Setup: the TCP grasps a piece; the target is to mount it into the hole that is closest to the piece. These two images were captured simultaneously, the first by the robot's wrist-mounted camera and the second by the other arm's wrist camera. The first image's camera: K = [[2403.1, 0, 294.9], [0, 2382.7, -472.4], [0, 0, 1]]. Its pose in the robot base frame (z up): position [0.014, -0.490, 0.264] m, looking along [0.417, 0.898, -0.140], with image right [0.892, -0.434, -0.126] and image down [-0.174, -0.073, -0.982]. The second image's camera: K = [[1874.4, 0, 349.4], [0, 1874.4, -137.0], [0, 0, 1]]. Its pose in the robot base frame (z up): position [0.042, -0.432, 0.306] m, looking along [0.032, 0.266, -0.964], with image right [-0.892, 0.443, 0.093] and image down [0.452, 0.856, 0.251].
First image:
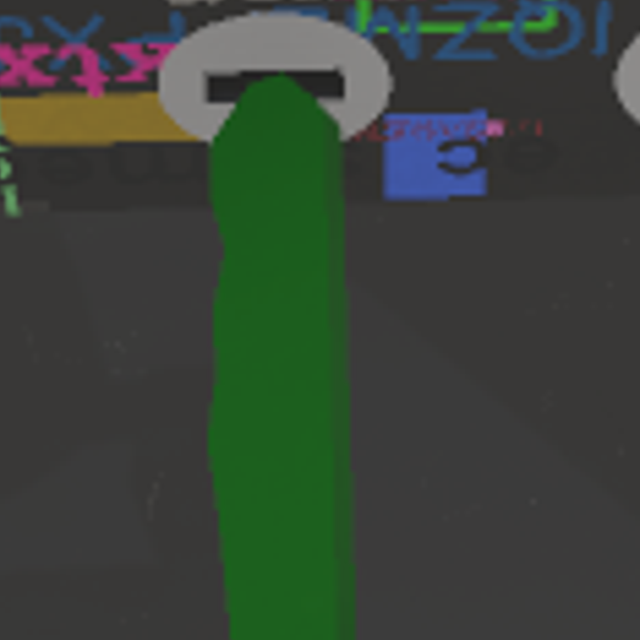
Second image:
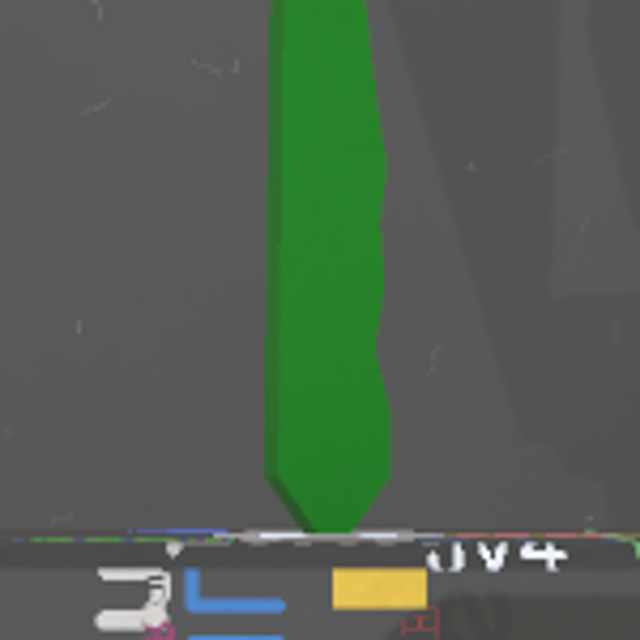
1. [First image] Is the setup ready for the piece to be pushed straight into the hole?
Not yet. Twist the piece 24.5° clockwise, as seen from its tail end. Then push it straight in.
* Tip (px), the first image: [275, 88]
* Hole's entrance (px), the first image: [274, 85]
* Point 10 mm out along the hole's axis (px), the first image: [274, 244]
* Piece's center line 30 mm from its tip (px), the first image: [278, 631]
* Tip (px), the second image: [327, 532]
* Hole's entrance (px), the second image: [328, 535]
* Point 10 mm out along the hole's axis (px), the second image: [329, 349]
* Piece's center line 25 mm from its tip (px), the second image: [328, 86]
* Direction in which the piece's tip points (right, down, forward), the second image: [0.00, 0.95, -0.31]
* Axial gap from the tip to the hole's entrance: 0.1 mm
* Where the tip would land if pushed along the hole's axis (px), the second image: [327, 535]
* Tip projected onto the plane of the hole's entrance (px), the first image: [275, 86]
